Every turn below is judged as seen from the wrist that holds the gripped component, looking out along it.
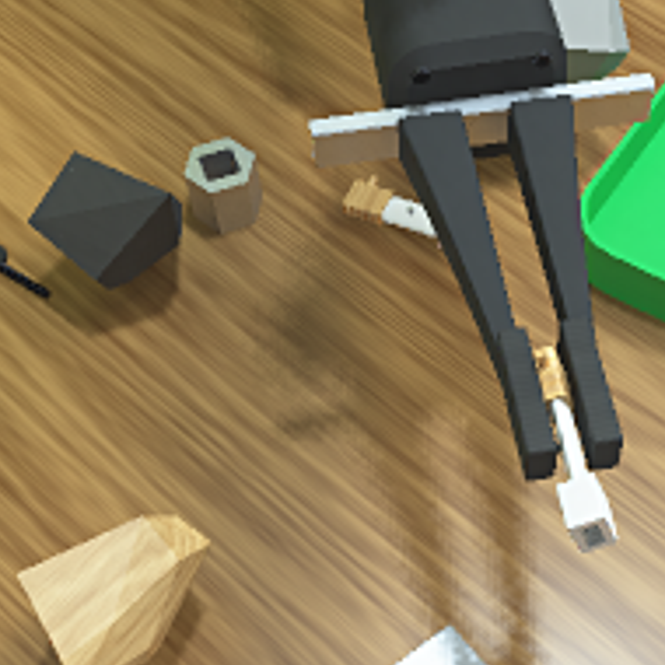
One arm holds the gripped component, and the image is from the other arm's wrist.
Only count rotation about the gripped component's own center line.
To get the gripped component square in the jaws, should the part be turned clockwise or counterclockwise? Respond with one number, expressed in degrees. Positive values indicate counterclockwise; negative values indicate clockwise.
19

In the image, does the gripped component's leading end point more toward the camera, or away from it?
toward

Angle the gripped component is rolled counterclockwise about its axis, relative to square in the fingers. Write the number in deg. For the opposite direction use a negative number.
-19
